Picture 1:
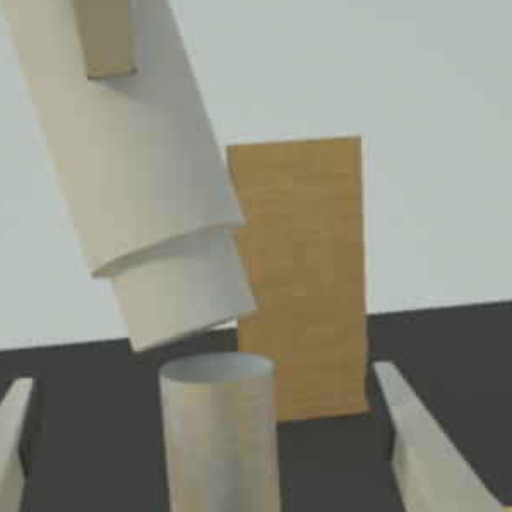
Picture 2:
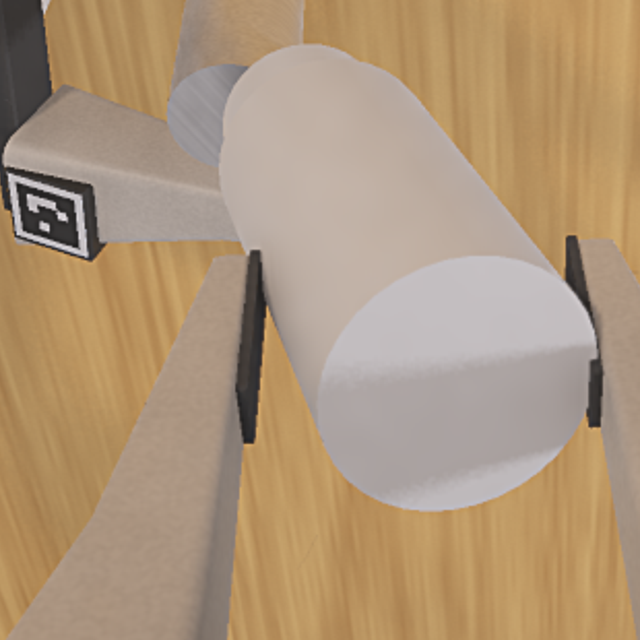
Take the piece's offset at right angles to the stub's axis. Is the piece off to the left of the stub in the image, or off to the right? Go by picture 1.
It's off to the left.
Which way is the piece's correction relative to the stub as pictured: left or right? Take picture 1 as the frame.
Right
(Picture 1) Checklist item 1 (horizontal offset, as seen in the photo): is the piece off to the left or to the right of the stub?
Left
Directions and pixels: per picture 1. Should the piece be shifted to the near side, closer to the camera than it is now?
Yes
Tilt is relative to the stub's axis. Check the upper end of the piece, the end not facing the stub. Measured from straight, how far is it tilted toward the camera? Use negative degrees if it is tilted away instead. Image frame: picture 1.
-14°
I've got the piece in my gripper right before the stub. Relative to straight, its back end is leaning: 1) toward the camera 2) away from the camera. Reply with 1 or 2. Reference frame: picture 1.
2
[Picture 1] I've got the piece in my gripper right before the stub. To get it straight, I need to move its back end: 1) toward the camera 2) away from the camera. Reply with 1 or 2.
1
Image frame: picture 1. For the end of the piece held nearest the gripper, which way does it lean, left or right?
left
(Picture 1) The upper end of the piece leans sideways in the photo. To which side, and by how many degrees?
Left, 15°
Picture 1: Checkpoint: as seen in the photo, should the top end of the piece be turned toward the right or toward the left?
right
